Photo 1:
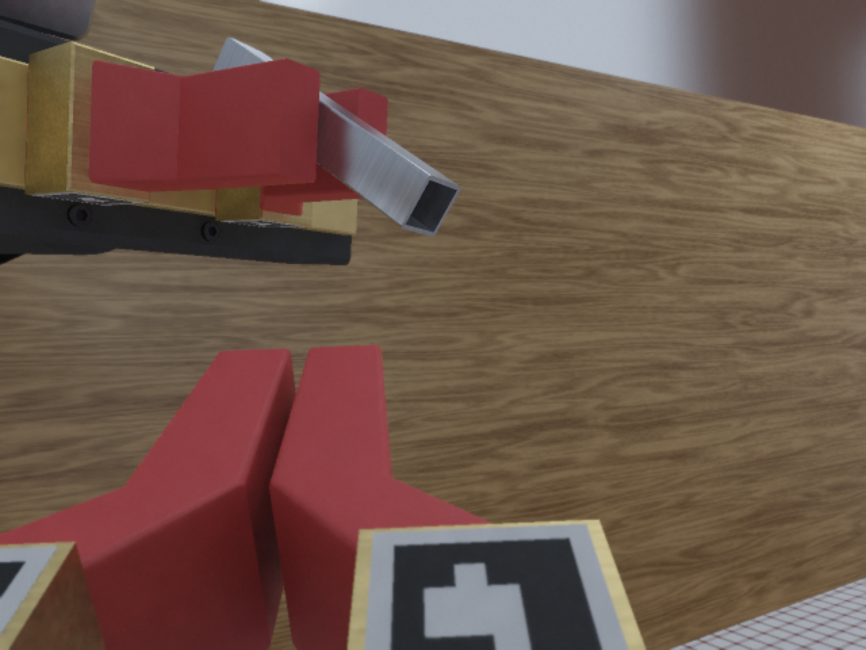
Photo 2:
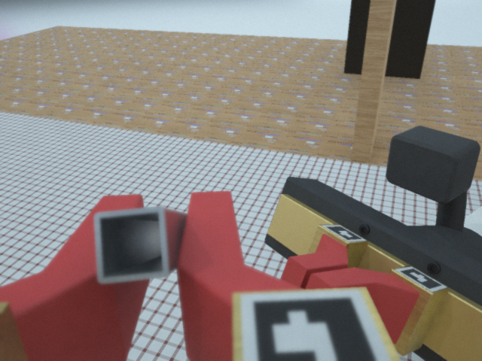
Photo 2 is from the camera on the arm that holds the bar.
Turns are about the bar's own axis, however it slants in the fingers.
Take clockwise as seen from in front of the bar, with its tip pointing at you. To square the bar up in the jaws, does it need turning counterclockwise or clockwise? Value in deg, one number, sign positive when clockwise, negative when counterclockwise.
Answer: -3
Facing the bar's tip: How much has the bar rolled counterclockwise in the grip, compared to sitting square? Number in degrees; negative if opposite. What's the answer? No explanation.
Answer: -3
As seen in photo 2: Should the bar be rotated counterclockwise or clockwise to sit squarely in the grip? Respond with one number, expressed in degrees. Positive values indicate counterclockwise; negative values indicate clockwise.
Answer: -3
